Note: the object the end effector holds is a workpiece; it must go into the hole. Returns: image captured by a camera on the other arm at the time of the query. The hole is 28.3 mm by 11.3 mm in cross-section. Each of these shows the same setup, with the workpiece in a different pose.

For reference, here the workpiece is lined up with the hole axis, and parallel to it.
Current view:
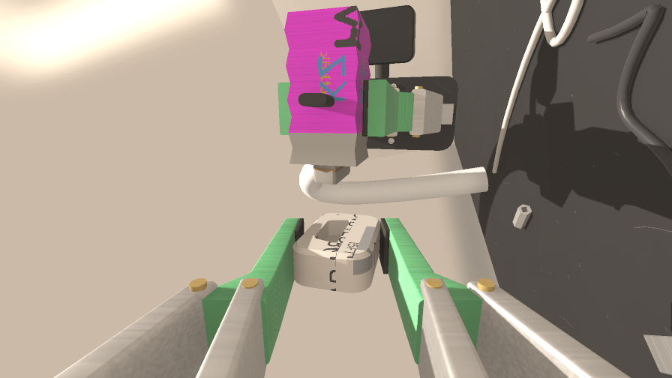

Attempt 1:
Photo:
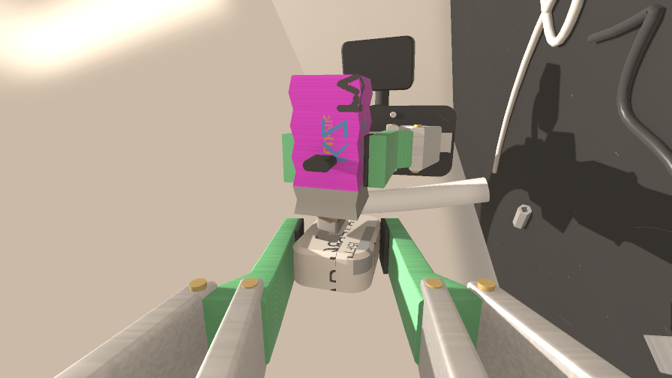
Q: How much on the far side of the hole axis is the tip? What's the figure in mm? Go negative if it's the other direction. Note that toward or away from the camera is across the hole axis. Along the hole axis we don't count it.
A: 2.5
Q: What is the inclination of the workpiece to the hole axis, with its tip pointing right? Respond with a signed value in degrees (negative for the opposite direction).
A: 0
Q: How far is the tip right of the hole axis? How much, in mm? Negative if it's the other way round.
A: 0.9
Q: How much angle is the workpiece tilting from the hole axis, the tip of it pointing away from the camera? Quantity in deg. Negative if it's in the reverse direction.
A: 4
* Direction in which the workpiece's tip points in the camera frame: [-0.01, 0.96, 0.29]

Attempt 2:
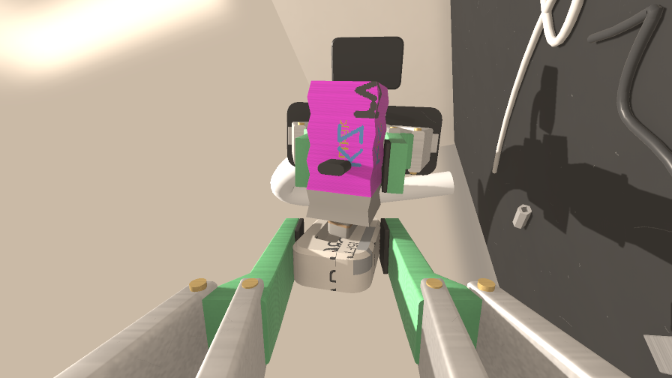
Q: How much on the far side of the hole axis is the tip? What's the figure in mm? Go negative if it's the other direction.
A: 1.7
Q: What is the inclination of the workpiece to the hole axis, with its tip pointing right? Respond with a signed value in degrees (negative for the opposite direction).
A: -2
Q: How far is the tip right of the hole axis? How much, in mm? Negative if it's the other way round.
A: 6.1
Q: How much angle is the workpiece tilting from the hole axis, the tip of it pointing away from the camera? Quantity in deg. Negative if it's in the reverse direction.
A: 2
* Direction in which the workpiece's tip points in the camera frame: [-0.04, 0.97, 0.25]

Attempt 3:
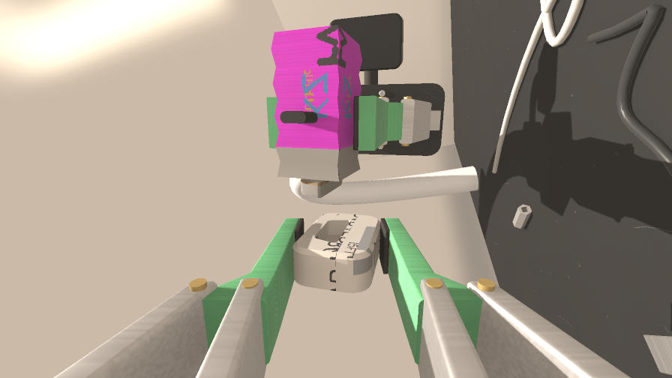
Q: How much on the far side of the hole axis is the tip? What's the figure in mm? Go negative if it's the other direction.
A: 1.5
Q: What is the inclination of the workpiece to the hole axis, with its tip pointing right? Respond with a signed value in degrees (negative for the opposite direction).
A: 0
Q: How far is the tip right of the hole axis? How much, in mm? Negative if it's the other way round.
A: -4.9
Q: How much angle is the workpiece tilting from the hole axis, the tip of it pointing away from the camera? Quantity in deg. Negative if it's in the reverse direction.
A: 0
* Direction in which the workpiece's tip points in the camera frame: [0.00, 0.98, 0.22]

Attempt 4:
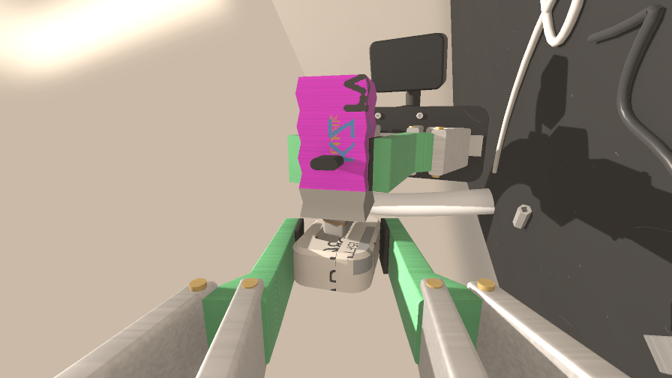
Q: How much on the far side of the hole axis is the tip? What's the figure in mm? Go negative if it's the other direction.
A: -0.8
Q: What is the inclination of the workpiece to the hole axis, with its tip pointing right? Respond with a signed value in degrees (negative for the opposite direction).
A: 0
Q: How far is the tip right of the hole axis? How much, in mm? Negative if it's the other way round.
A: 3.7
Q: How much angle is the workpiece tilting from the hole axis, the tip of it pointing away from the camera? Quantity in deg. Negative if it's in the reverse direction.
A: 0
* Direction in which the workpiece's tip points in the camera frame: [0.00, 0.98, 0.22]

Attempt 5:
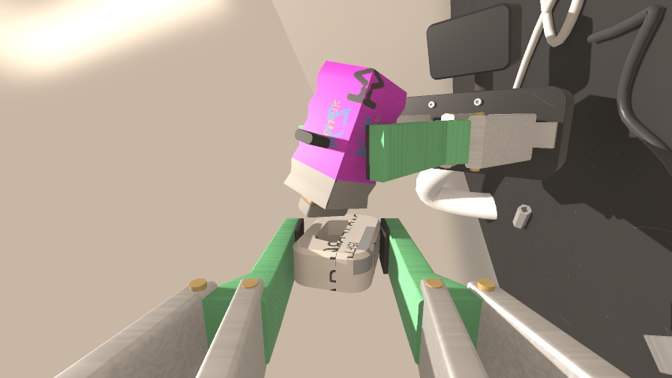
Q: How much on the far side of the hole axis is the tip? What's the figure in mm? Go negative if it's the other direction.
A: 2.4
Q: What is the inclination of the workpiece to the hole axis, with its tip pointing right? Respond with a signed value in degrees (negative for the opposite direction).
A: -19
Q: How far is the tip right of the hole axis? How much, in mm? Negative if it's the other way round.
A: -5.6
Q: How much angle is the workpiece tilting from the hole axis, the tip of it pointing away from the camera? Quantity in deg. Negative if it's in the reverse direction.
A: 0
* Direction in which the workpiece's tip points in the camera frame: [-0.33, 0.93, 0.18]

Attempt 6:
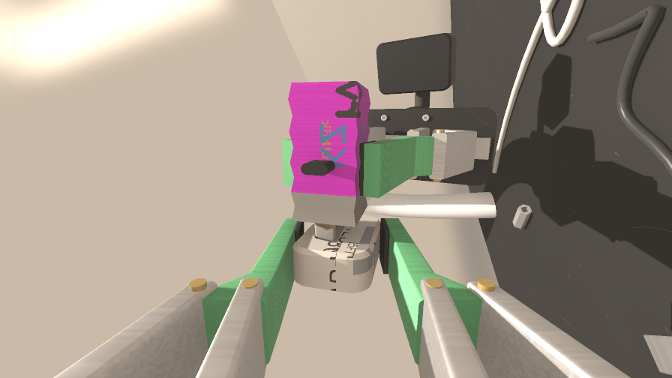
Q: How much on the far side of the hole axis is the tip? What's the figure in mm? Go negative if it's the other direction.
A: -0.1
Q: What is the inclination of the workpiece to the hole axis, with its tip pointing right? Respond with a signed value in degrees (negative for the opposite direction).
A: 0
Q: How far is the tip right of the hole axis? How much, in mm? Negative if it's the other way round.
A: 0.0
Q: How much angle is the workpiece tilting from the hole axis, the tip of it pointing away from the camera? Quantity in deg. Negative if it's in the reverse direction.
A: 0
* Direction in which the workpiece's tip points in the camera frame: [-0.01, 0.98, 0.21]

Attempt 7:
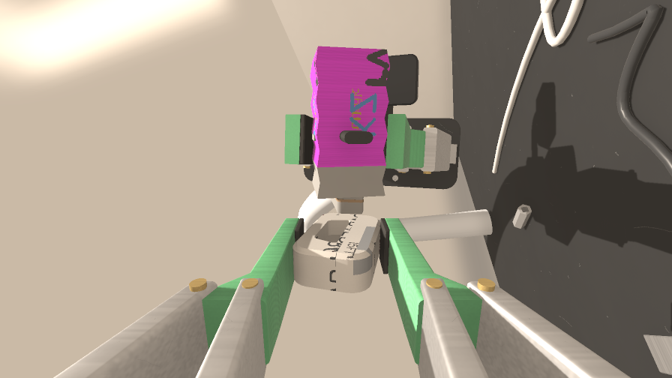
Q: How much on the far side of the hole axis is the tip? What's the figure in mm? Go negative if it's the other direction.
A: -0.6
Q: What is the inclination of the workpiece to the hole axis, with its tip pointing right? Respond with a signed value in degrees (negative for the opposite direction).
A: 0
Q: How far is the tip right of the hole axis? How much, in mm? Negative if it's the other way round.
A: 5.8
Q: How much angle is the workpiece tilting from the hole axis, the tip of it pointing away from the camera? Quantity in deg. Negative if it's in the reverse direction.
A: 0
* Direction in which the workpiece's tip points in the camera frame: [0.00, 0.98, 0.22]
